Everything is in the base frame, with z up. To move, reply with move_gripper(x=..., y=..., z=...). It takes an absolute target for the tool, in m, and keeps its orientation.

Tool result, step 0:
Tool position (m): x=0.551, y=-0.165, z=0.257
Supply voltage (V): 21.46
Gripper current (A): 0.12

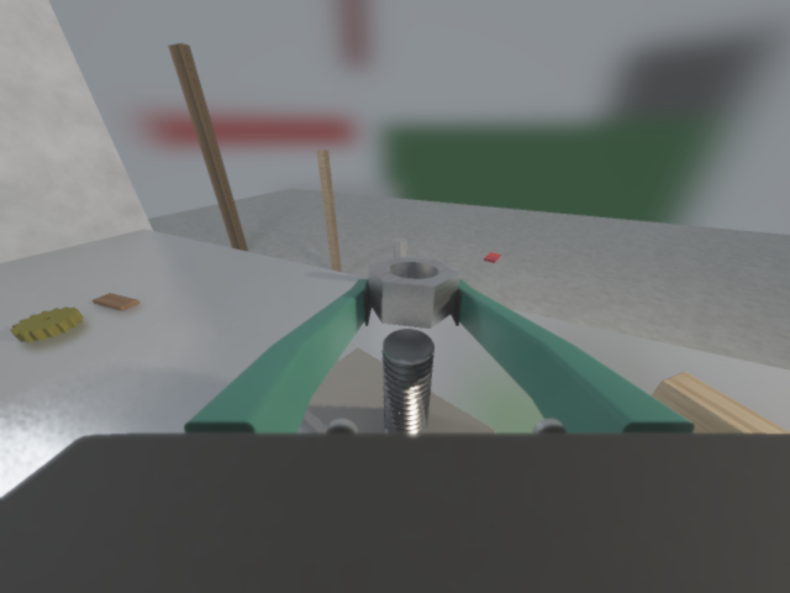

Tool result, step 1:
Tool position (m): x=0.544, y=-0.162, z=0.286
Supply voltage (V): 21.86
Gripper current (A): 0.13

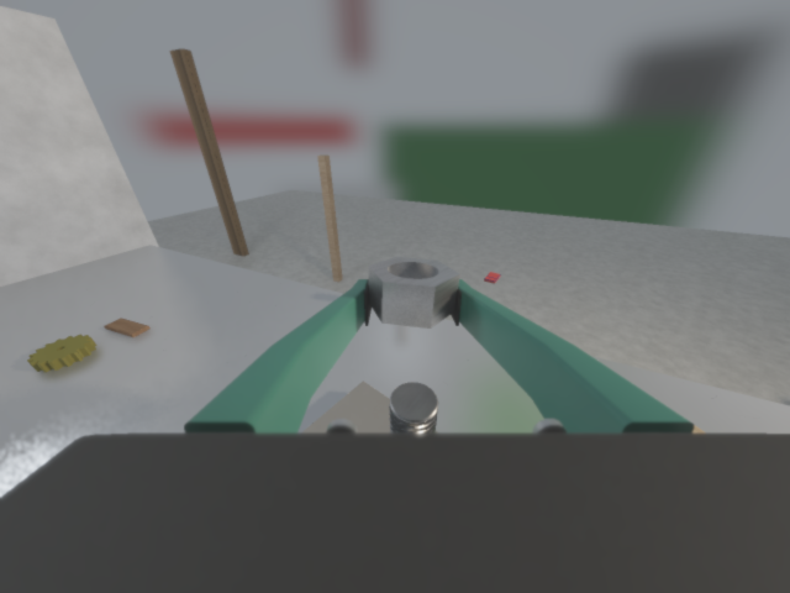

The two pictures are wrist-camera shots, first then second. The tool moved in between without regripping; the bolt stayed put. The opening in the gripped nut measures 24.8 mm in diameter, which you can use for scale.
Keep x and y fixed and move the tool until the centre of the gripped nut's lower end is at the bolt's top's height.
move_gripper(x=0.544, y=-0.162, z=0.254)
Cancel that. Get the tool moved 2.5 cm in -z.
move_gripper(x=0.544, y=-0.162, z=0.261)
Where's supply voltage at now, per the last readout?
21.86 V
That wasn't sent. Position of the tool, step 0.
x=0.551, y=-0.165, z=0.257
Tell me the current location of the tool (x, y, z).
x=0.544, y=-0.162, z=0.286
